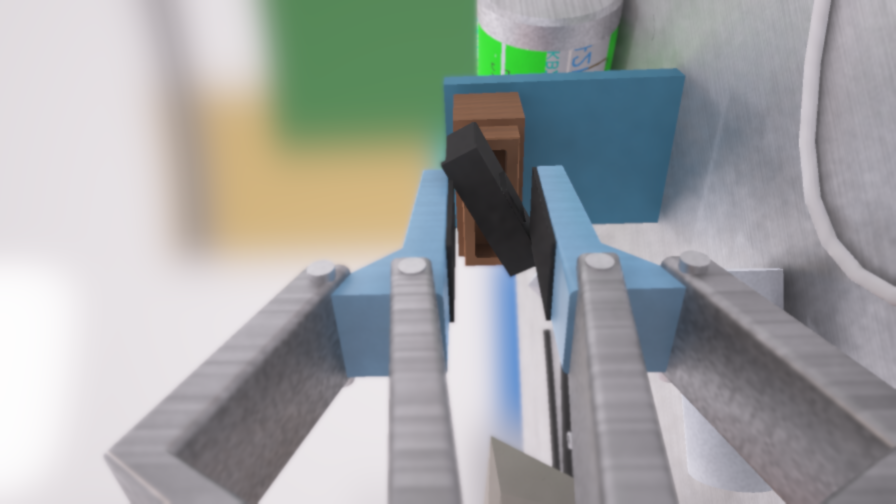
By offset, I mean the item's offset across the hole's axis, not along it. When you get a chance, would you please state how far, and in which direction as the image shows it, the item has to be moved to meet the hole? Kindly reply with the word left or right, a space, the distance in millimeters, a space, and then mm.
left 0.8 mm
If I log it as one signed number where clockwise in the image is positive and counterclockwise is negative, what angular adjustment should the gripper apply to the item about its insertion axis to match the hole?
27°
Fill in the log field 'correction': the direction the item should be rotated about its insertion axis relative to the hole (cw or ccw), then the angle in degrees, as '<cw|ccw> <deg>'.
cw 27
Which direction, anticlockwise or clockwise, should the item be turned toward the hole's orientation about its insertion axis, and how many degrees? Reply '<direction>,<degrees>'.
clockwise,27
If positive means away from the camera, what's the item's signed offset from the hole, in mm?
-9.1 mm
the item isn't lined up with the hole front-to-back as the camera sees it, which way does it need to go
back, away from the camera
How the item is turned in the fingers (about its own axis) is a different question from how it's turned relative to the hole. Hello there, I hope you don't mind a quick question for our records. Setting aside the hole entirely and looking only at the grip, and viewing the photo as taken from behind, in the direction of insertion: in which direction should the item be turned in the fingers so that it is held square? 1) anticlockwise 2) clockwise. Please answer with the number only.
2
